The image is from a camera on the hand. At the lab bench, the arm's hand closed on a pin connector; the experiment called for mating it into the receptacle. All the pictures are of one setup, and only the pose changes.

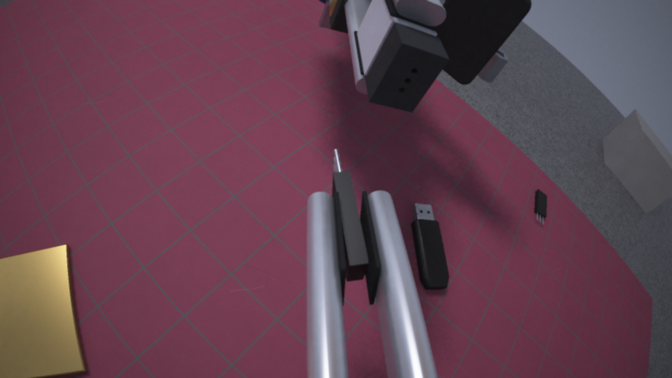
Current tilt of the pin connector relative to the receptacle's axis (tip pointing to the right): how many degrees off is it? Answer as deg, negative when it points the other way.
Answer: -6.2

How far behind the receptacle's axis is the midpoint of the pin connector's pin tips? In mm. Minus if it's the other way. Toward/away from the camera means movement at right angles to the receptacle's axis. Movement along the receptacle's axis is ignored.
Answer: 21

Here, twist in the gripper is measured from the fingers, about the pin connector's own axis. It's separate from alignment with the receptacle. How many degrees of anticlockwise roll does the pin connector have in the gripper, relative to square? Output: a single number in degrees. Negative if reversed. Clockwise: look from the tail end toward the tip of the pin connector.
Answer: 0.1
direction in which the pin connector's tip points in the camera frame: [-0.15, -0.82, 0.55]

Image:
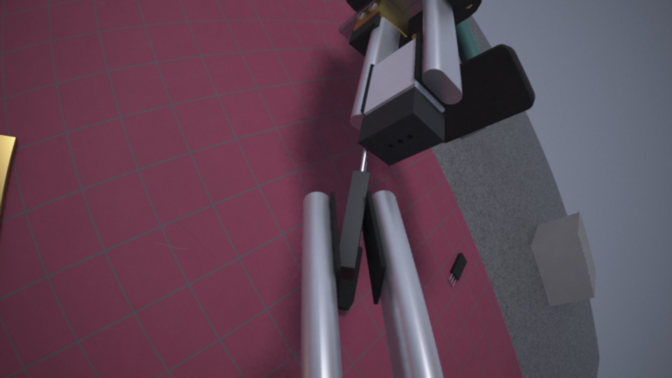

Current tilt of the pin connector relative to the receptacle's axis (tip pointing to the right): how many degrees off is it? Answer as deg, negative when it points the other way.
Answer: -1.1

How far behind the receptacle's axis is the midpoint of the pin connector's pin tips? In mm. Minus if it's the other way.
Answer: 8

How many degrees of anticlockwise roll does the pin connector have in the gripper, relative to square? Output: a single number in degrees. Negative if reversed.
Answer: 4.3
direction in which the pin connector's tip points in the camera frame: [0.18, -0.86, 0.48]

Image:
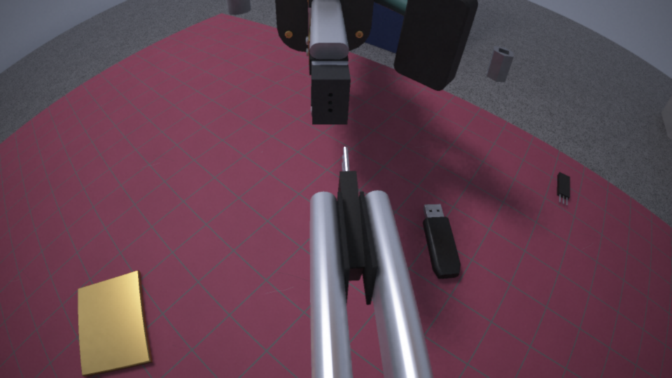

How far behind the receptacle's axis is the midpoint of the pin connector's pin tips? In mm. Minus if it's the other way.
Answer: -2

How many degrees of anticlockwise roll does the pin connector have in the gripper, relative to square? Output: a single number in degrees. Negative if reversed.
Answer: 0.0
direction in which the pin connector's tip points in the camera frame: [-0.05, -0.86, 0.52]

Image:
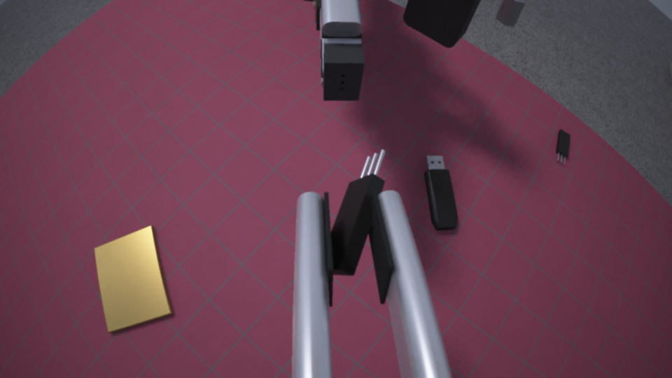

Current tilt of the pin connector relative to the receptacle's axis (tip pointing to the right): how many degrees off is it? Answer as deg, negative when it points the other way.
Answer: 21.6

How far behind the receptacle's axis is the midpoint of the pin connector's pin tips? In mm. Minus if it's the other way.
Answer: -5

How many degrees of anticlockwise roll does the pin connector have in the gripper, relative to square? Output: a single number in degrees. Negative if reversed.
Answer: -28.6
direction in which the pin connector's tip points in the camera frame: [0.33, -0.86, 0.39]

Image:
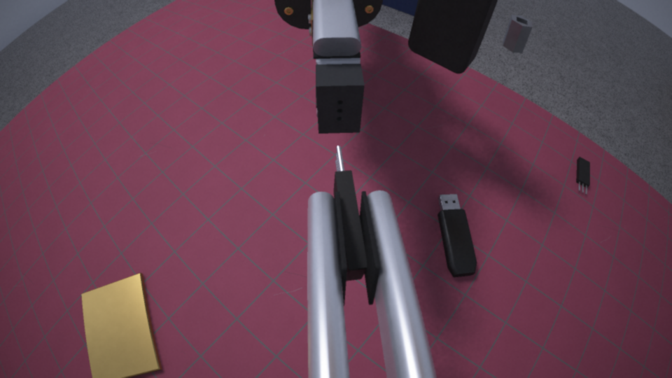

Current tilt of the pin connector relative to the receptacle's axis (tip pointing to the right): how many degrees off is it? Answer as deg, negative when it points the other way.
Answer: -4.1

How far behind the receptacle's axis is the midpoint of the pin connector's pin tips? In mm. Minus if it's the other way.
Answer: 6

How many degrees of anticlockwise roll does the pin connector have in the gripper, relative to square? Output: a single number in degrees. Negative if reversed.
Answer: -0.1
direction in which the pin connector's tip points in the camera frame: [-0.12, -0.87, 0.47]

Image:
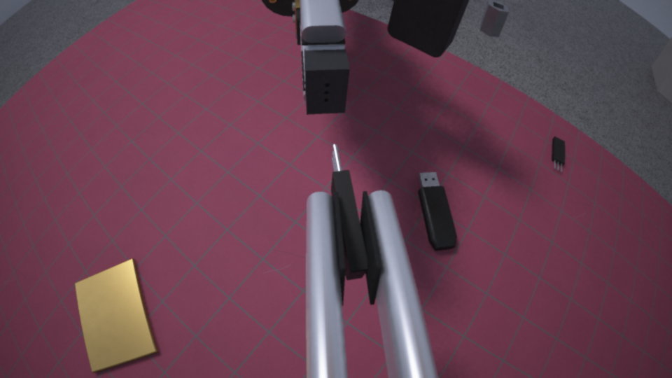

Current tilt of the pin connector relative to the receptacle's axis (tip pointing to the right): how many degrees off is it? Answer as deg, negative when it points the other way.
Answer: -3.4

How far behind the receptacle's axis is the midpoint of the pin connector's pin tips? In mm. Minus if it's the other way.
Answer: 2

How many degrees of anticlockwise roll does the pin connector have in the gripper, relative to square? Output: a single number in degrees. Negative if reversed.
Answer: -0.4
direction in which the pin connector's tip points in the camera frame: [-0.16, -0.90, 0.41]

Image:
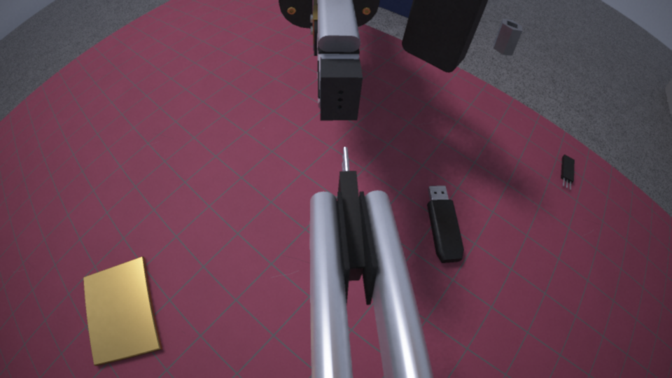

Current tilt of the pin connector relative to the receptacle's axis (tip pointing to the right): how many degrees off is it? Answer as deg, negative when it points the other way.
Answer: 0.0

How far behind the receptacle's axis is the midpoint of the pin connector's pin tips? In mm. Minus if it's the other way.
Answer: 0

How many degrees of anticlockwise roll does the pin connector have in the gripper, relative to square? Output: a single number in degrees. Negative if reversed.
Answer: 0.0
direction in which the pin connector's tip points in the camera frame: [-0.05, -0.86, 0.52]
